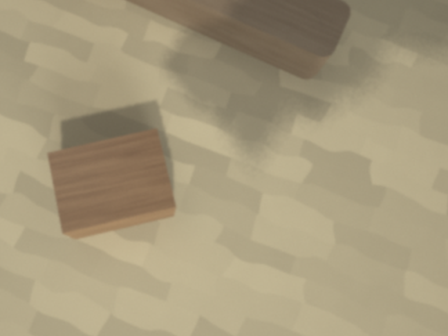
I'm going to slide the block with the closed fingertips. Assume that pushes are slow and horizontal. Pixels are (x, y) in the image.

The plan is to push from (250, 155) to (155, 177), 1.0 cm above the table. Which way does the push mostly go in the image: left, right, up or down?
left

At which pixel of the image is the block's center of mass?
(114, 186)

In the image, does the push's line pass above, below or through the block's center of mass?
Through it

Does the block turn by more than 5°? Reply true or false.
false
